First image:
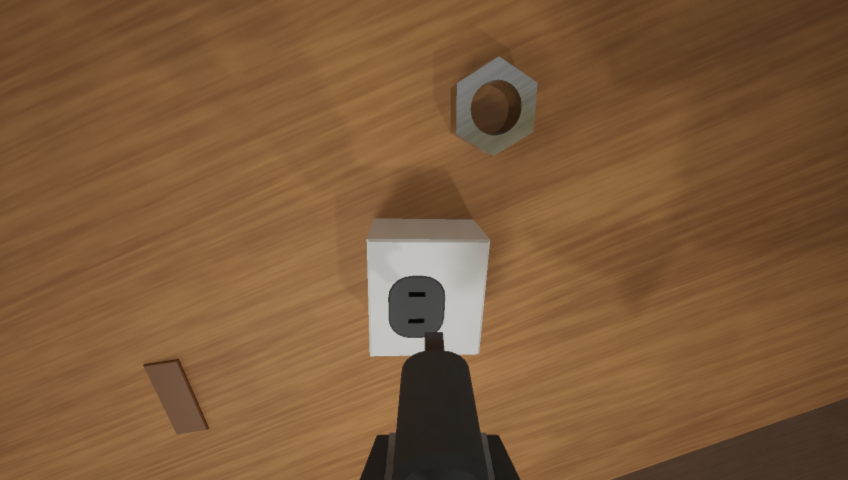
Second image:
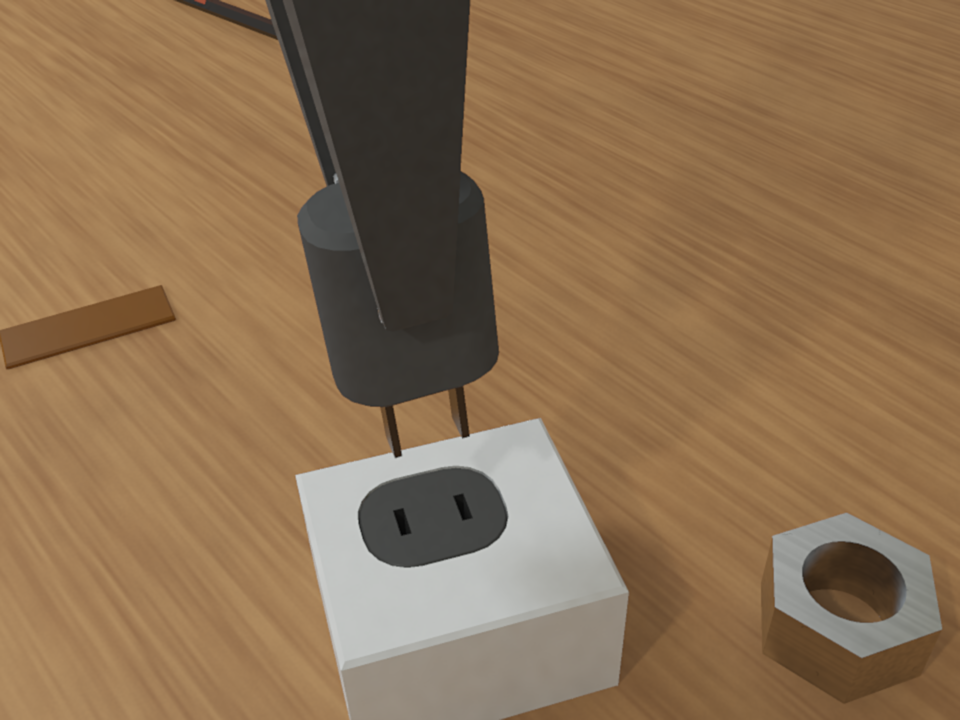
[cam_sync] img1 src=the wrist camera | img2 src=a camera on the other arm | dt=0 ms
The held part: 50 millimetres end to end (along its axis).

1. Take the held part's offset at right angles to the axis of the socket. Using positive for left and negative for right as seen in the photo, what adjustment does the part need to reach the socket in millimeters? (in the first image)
+5 mm
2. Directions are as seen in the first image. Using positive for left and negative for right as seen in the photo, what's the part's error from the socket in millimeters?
-5 mm
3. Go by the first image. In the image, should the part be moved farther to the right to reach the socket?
No
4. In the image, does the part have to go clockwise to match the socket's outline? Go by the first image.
Yes.
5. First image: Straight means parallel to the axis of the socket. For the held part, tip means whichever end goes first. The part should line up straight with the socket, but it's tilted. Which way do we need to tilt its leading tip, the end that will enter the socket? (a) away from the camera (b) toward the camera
a
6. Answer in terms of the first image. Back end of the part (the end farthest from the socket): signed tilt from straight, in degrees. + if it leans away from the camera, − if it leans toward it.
2°
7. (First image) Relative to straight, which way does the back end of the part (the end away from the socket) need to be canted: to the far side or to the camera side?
Camera side
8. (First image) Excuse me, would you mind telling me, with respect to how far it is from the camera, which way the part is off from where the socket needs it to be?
Too far from the camera
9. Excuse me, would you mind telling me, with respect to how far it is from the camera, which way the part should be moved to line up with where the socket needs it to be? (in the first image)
Nearer the camera
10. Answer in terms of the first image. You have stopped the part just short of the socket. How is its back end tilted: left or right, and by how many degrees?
Left, 4°
